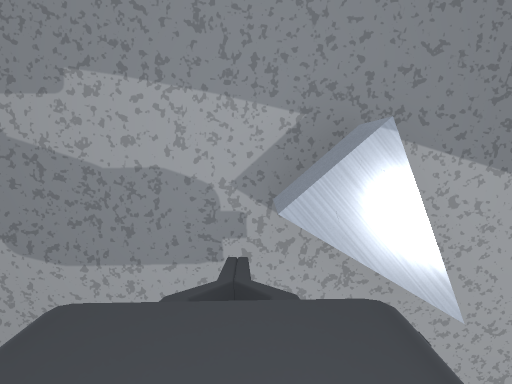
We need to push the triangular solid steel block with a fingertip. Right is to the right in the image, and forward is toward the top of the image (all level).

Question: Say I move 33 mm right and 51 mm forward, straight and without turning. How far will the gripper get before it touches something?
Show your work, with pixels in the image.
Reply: Path of the gripper's tip: (238, 272) to (309, 171)
Height above the table: 19 mm to 19 mm
After 27 mm, a finger hits the triangular solid steel block at (291, 220).
Answer: About 27 mm
